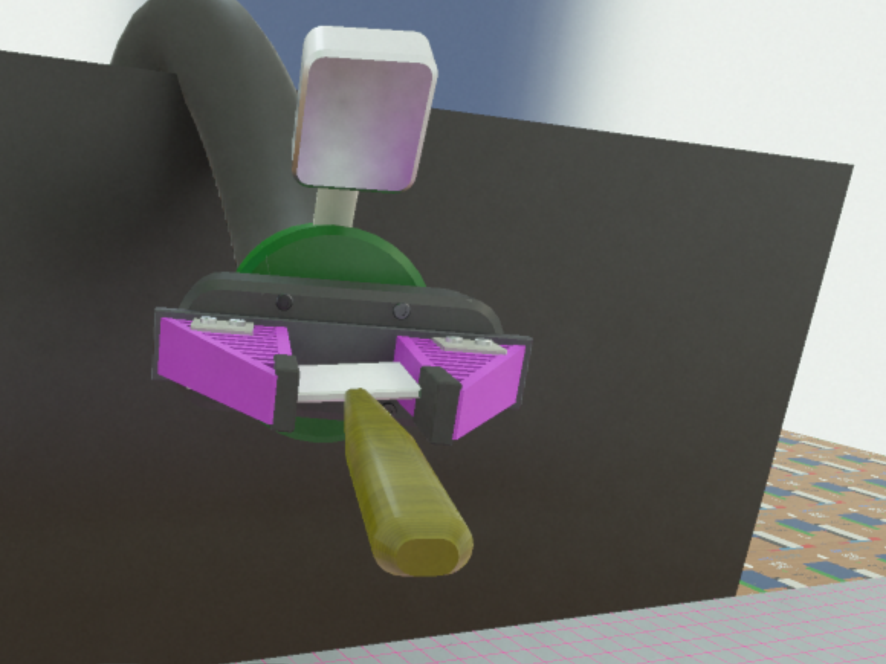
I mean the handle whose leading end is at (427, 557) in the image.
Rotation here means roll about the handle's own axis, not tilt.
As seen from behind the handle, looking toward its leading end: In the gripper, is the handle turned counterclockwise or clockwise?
Clockwise
